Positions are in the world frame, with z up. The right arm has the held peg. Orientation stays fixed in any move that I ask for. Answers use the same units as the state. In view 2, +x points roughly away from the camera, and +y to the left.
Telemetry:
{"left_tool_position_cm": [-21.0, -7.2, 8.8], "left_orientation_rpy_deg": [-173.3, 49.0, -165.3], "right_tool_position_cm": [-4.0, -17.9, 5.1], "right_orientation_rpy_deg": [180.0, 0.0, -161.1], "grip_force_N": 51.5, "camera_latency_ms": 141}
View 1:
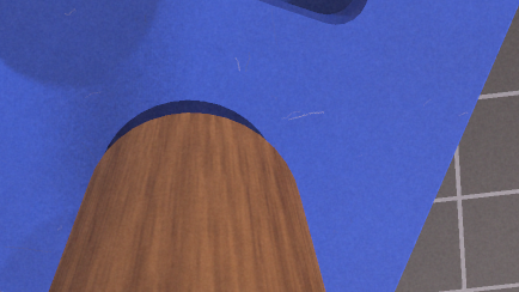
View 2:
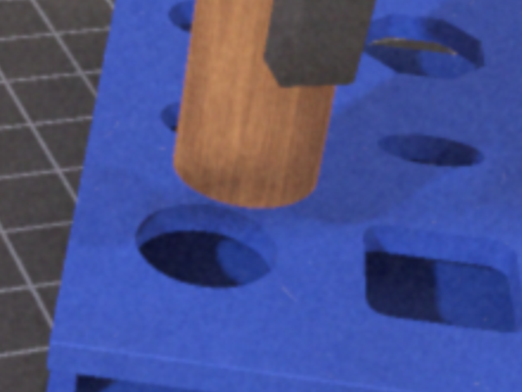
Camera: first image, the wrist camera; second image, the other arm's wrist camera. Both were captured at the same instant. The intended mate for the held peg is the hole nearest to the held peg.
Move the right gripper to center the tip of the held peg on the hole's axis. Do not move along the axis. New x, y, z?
[-4.1, -17.4, 5.1]

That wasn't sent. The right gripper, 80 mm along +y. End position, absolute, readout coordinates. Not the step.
[-4.0, -9.9, 5.1]
